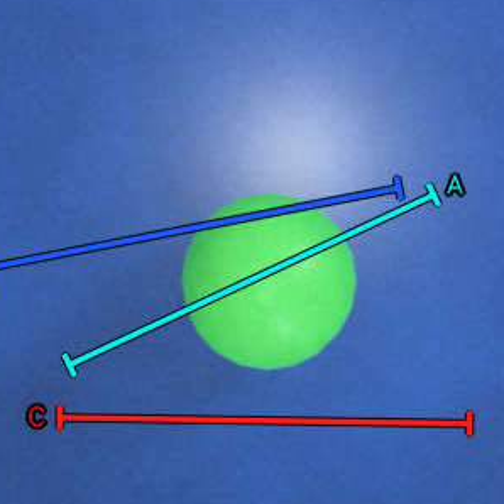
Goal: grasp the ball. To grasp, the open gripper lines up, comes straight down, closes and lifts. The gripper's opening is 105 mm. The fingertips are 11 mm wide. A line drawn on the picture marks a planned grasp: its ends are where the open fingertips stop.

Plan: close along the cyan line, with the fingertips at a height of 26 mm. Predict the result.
It's held firmly, and lifts cleanly.
